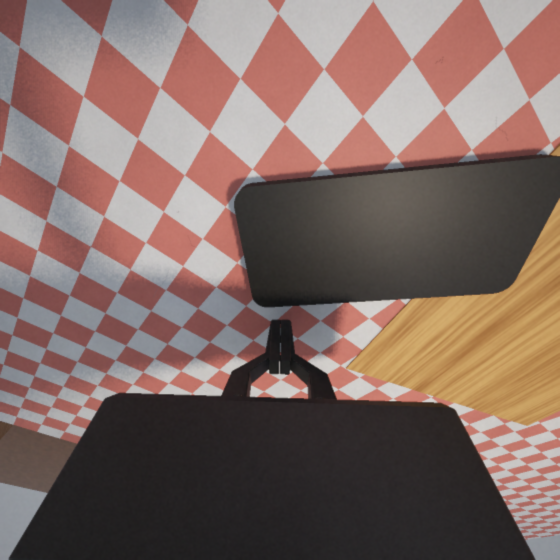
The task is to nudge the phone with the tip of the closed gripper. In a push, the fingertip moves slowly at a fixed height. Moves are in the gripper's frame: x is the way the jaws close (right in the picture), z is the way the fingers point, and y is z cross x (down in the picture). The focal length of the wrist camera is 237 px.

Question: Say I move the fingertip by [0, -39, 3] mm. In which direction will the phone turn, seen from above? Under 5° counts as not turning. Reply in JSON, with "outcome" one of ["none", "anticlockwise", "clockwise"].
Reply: {"outcome": "clockwise"}
